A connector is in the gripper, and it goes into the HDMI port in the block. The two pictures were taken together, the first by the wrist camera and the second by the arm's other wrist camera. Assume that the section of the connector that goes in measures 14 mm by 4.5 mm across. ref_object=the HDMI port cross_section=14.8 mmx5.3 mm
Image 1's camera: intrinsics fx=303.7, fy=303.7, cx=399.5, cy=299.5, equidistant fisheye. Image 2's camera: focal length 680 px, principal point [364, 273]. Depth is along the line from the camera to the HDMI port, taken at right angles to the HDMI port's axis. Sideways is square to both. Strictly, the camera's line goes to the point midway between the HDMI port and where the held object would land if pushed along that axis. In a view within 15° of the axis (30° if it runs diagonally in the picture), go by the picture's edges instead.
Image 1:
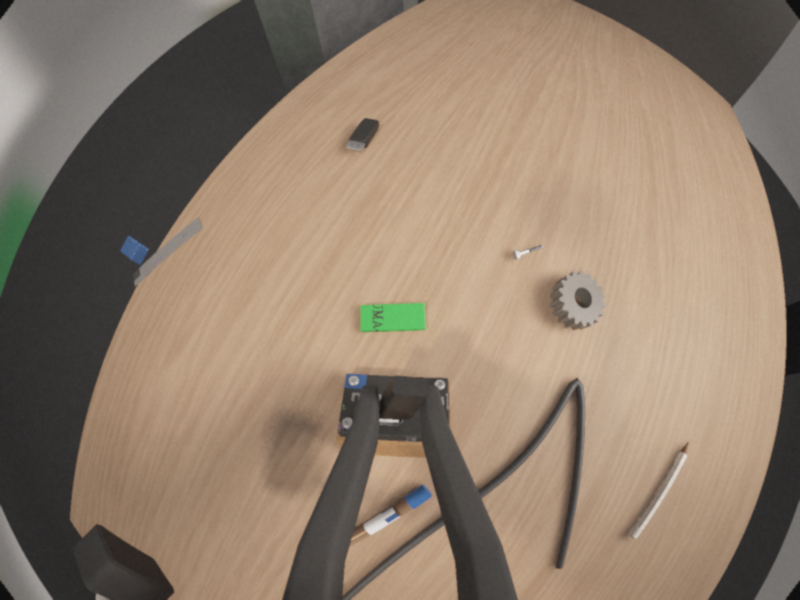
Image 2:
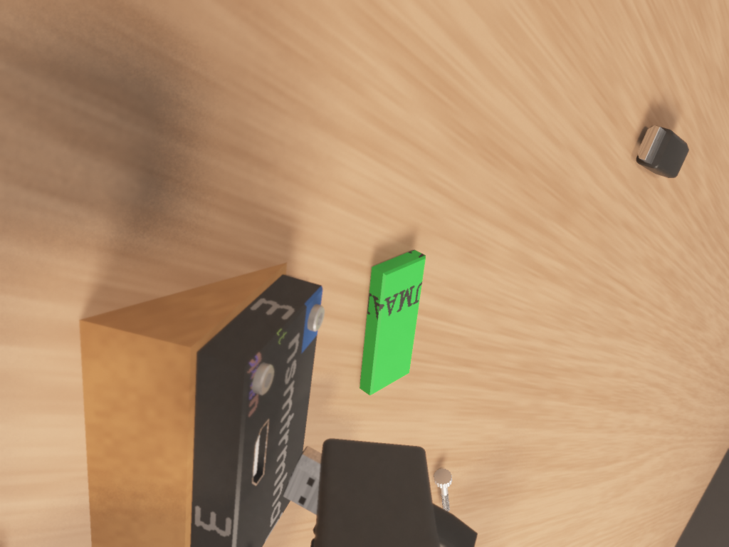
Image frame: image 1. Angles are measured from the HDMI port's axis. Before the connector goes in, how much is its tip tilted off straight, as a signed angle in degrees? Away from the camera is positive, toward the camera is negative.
+2°
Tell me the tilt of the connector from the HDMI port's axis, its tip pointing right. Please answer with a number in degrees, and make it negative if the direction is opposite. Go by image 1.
-13
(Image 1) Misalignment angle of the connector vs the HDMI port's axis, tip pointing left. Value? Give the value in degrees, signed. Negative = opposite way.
13
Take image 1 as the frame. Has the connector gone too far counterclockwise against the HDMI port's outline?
Yes
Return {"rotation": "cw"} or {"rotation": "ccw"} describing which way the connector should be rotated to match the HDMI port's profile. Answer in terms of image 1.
{"rotation": "cw"}
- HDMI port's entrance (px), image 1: [388, 420]
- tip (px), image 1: [391, 415]
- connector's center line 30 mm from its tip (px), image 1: [404, 394]
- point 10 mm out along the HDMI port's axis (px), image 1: [387, 413]
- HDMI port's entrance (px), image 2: [260, 455]
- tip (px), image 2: [292, 473]
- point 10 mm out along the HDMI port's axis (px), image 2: [303, 470]
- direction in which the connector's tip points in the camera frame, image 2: [-0.88, -0.45, 0.12]
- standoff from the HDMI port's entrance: 7.8 mm
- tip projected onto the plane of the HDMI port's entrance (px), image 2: [259, 462]
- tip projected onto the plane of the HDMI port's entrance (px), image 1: [391, 420]
